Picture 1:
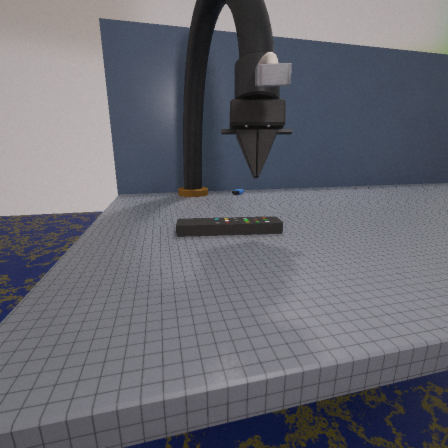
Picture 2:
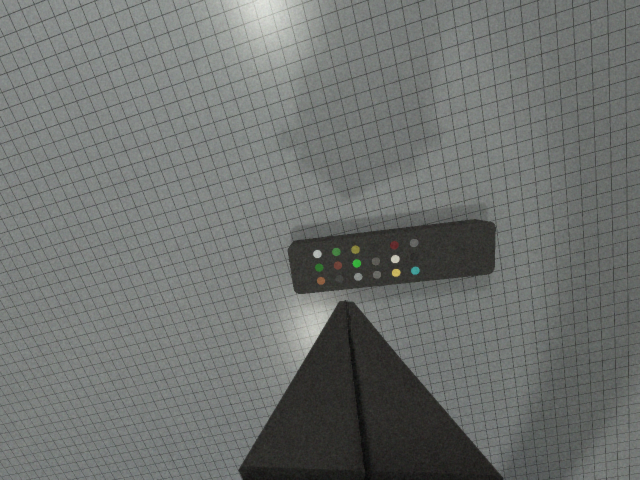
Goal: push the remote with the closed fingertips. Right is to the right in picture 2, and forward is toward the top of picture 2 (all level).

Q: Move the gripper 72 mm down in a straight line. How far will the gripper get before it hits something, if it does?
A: About 68 mm
